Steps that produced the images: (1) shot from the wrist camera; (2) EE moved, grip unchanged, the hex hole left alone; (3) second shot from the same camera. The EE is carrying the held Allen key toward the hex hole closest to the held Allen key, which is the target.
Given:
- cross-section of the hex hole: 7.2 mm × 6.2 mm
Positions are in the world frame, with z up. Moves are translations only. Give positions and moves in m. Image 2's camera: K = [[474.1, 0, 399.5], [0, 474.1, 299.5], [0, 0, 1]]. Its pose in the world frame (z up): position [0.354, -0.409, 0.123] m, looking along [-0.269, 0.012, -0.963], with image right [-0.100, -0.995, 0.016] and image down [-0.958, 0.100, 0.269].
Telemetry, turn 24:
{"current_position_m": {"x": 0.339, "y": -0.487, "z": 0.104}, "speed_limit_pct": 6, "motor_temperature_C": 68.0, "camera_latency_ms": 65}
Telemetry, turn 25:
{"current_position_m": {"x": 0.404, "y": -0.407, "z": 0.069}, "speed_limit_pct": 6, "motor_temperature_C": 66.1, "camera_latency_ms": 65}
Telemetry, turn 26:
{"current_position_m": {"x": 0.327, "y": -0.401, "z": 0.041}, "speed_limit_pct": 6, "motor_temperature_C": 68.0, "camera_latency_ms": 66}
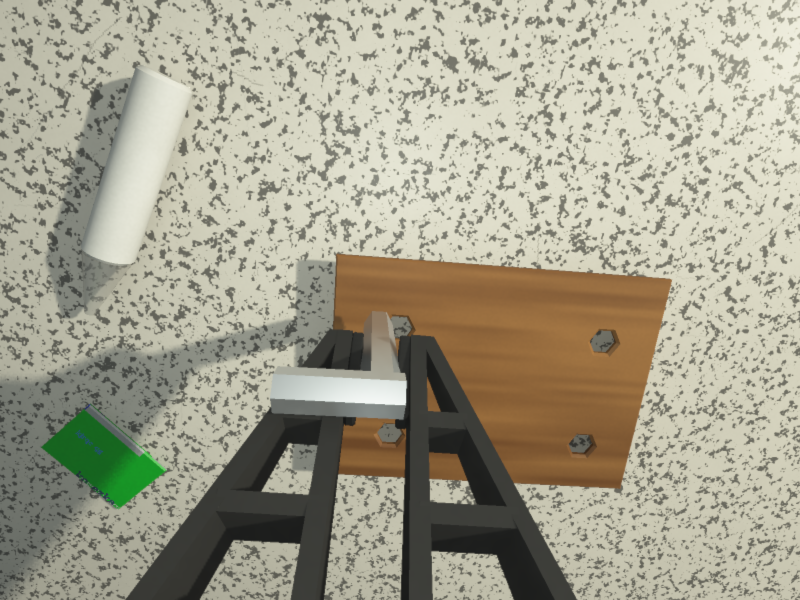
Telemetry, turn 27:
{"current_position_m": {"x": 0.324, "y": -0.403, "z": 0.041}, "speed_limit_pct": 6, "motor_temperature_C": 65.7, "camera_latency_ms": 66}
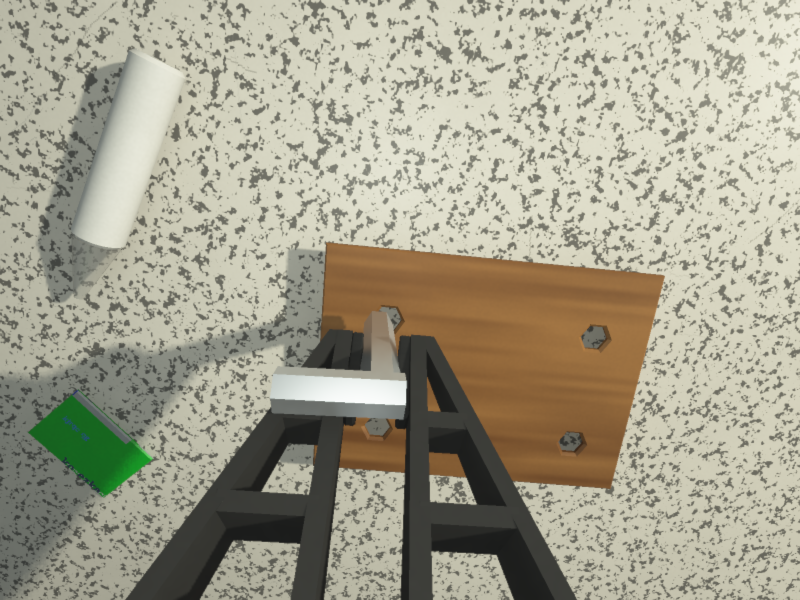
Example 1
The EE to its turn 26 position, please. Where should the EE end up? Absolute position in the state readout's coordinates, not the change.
{"x": 0.327, "y": -0.401, "z": 0.041}
